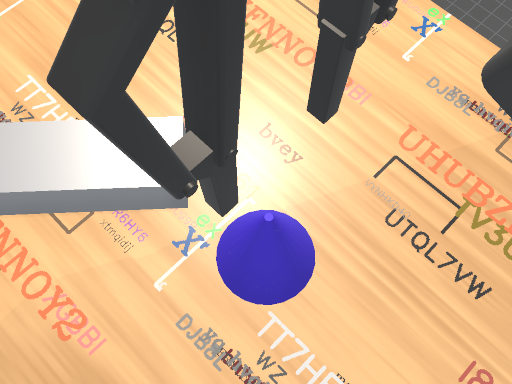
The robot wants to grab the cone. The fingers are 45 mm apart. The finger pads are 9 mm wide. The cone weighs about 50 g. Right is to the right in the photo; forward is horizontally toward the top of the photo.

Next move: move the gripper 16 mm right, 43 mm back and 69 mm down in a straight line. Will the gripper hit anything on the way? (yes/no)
no
